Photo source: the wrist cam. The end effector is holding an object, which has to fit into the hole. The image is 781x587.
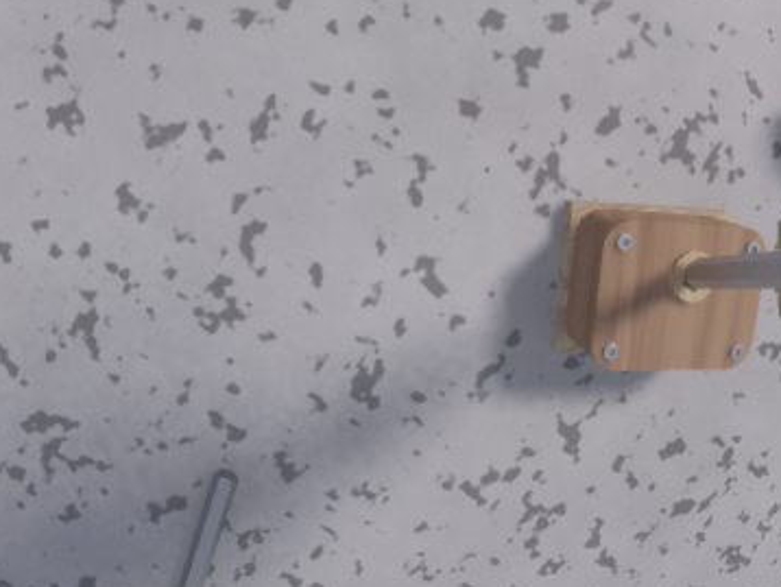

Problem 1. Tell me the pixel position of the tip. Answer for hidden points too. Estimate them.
x=696, y=273
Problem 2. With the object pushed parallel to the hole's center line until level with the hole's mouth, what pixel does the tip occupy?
x=689, y=270
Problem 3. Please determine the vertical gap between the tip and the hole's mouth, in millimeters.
3.9 mm
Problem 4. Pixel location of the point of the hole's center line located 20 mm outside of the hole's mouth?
x=735, y=296
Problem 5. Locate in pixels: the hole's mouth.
x=695, y=277
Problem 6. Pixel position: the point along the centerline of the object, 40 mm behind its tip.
x=774, y=269
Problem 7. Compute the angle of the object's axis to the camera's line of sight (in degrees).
25°
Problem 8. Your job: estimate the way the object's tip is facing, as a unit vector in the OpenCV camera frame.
[0.11, 0.00, 0.99]
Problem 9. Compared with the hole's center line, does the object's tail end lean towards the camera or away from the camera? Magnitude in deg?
towards, 10°
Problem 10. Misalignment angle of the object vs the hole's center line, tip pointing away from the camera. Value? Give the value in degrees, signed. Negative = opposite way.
10
